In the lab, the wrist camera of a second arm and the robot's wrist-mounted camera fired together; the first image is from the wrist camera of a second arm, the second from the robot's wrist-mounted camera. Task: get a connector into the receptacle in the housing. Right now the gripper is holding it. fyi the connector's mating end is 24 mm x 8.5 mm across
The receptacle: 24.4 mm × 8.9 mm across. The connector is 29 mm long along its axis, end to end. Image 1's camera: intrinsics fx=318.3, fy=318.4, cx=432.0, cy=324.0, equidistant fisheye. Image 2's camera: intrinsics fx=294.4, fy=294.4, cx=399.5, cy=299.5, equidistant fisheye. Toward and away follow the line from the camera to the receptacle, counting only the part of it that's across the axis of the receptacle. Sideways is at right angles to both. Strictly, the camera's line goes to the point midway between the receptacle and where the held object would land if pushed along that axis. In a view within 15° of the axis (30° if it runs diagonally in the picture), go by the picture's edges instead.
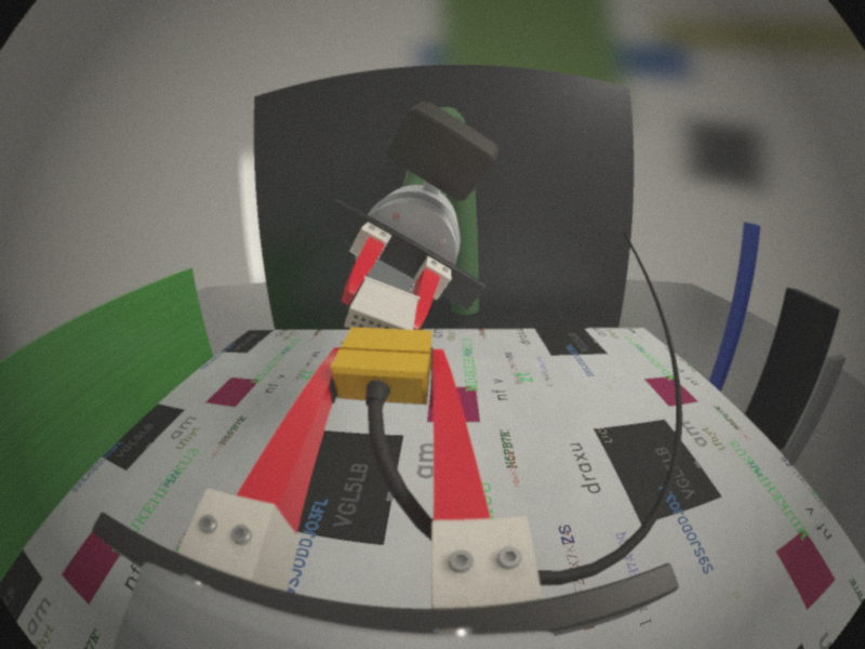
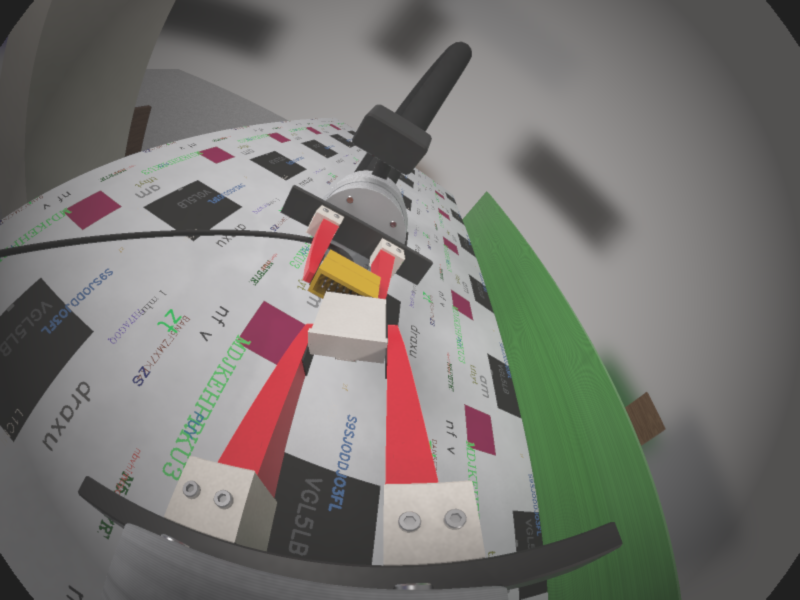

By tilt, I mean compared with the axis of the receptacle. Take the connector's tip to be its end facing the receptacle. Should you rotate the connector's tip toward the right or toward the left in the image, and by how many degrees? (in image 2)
Toward the right, 2°

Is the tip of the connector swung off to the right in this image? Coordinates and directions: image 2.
No.

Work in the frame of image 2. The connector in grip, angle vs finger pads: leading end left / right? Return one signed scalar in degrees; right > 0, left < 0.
-1

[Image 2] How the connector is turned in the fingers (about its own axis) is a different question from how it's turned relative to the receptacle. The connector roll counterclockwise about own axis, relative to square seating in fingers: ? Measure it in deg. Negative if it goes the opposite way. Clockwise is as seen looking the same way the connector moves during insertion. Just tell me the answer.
-8

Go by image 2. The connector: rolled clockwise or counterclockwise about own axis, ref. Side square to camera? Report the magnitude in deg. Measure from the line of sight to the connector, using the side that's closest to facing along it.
4° counterclockwise

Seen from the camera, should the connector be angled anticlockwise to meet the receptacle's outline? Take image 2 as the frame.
No
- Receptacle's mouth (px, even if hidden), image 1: (391, 344)
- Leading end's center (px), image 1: (377, 328)
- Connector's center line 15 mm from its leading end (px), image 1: (384, 309)
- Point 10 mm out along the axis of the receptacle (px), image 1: (395, 329)
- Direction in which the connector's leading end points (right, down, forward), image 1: [-0.03, 0.50, -0.86]
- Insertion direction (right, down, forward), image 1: [-0.05, 0.49, -0.87]
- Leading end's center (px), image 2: (354, 304)
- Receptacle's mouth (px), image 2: (341, 295)
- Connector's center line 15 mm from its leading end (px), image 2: (350, 325)
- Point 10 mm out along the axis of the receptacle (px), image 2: (337, 307)
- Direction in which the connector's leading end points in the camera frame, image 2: [-0.03, -0.48, 0.88]
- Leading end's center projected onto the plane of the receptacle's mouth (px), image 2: (356, 297)
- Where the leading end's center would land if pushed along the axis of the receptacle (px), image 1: (374, 337)
